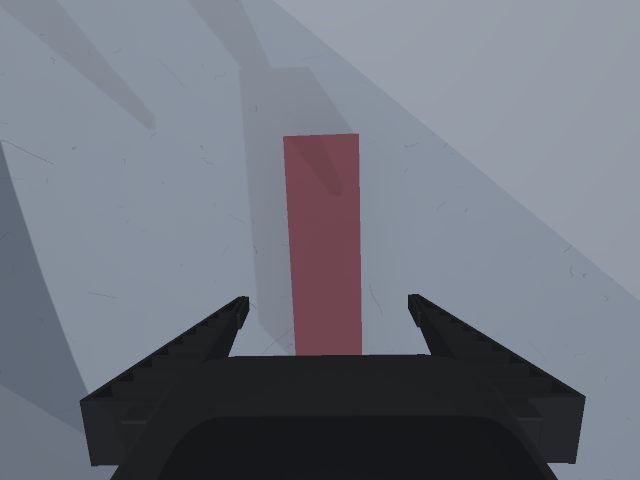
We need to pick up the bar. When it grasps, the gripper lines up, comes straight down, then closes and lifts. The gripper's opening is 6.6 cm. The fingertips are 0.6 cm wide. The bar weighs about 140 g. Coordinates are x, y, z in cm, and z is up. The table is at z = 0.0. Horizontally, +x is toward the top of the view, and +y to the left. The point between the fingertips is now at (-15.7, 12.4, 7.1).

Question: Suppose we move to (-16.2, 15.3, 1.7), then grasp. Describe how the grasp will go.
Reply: A finger hits the bar on the way in.
